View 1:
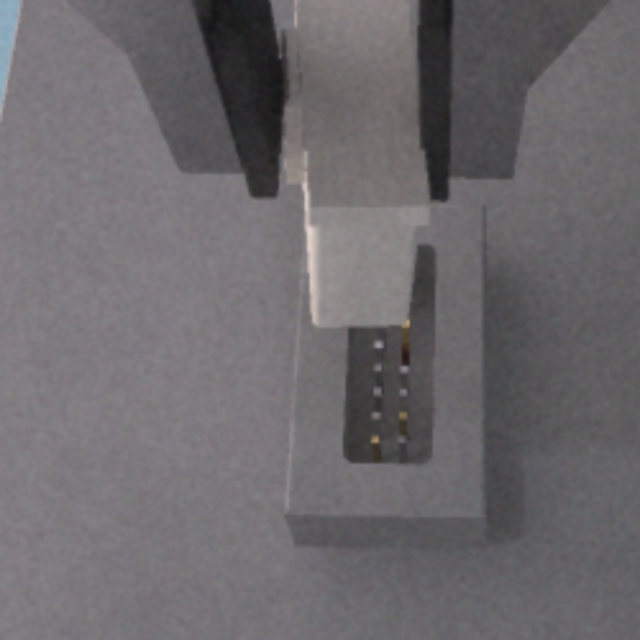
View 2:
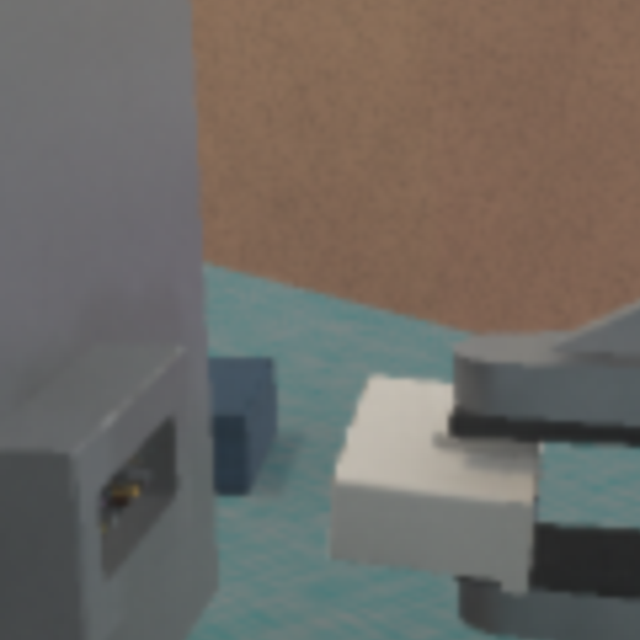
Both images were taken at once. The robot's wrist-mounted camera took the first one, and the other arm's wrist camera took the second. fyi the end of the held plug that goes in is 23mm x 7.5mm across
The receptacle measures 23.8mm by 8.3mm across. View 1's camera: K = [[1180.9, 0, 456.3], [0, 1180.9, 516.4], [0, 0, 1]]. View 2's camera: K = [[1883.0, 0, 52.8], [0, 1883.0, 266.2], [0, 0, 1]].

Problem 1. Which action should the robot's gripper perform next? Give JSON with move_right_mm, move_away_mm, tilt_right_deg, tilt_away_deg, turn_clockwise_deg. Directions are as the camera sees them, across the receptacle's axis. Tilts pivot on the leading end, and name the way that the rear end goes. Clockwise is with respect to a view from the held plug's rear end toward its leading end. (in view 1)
{"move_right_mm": 2.4, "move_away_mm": -3.2, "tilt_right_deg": -5, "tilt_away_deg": -2, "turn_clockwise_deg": 6}

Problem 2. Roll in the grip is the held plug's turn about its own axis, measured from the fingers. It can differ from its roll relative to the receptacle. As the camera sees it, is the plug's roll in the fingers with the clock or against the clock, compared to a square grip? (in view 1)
against the clock

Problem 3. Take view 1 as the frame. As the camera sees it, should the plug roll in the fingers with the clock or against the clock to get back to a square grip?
with the clock
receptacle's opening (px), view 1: [391, 349]
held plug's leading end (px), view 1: [351, 208]
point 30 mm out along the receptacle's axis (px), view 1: [376, 142]
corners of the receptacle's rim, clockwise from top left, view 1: [352, 242], [436, 244], [432, 464], [342, 463]
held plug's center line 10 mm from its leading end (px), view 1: [354, 122]
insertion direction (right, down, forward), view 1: [-0.02, 0.36, 0.93]
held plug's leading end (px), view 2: [349, 462]
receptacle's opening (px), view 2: [140, 493]
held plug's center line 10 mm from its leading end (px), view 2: [466, 475]
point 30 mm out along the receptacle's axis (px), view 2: [486, 510]
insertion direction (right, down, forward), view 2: [-0.94, -0.01, 0.33]
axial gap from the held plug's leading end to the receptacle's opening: 18 mm
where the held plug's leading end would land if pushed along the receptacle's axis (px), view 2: [148, 453]
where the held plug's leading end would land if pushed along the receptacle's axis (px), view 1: [363, 322]

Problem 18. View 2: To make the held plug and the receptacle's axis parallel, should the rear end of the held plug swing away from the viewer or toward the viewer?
toward

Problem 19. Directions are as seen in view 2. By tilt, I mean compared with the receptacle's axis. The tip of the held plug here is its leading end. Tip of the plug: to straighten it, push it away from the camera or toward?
Away

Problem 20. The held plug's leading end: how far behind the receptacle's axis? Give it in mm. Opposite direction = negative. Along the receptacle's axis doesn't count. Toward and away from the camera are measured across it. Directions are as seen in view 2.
2

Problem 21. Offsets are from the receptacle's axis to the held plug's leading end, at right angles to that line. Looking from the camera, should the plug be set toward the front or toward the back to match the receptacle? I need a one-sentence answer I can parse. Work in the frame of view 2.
It should be set toward the front.

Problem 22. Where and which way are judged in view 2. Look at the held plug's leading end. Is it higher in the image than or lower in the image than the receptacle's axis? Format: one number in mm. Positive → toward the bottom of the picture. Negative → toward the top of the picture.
-4
